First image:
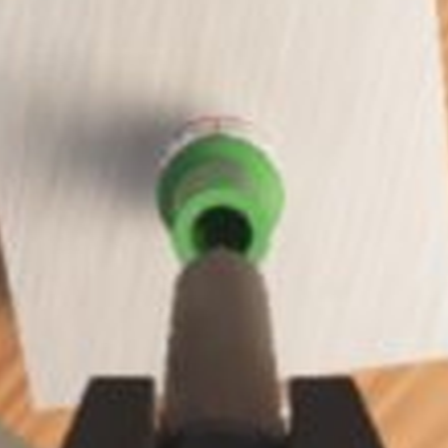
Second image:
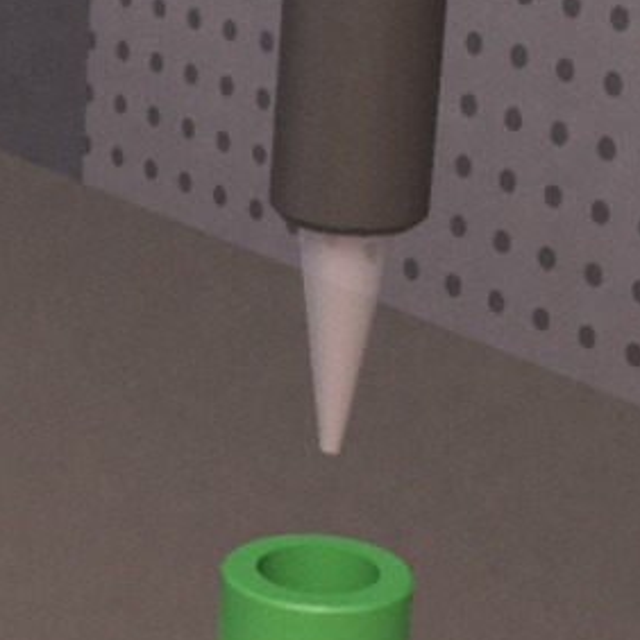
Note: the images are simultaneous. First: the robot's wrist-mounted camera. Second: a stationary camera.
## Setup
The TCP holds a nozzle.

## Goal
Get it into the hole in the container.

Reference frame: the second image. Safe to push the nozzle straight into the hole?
Yes. It's lined up and straight, so slide it straight in.
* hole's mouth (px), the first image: [221, 235]
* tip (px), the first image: [219, 252]
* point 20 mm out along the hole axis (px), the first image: [222, 271]
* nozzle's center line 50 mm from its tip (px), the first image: [221, 372]
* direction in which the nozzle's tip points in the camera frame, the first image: [0.00, -0.26, 0.96]
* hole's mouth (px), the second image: [318, 569]
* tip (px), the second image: [330, 449]
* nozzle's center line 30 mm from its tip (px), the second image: [357, 100]
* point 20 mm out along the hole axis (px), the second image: [335, 345]
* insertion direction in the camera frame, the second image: [-0.07, 0.95, 0.30]
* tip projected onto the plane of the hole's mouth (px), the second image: [321, 568]
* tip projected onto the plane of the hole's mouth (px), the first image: [219, 233]
